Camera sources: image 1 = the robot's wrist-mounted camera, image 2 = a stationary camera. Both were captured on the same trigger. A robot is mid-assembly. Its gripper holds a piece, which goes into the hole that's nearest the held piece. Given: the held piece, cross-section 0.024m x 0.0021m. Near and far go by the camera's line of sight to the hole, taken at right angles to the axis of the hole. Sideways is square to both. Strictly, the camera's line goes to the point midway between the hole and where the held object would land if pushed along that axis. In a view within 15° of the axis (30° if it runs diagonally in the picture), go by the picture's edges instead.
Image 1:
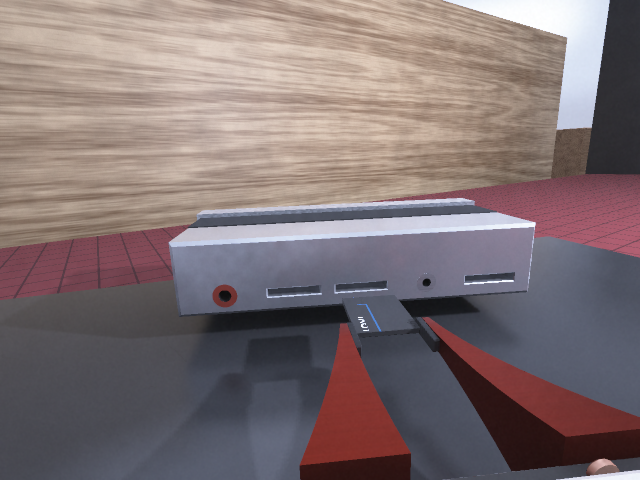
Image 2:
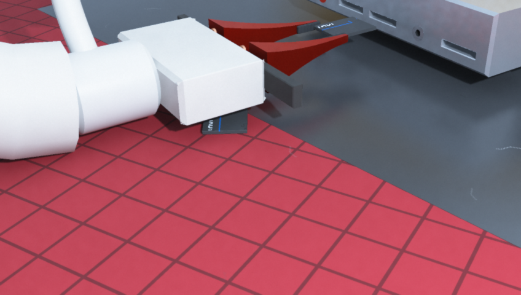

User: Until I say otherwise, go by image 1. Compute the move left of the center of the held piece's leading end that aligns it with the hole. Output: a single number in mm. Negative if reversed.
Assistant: 0.1
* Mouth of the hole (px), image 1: x=361, y=286
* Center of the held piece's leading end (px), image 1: x=368, y=298
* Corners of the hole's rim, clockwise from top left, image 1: x=335, y=284, x=387, y=281, x=386, y=288, x=335, y=292
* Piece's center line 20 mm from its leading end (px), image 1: x=379, y=318
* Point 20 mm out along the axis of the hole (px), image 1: x=370, y=303
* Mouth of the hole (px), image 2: x=382, y=18
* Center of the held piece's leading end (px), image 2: x=364, y=22
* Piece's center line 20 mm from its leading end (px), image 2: x=339, y=29
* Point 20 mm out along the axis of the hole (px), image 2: x=358, y=24
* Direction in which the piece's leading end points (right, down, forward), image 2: [0.85, -0.28, 0.45]
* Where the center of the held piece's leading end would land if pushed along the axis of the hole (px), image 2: x=382, y=18
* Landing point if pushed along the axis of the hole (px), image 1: x=361, y=286
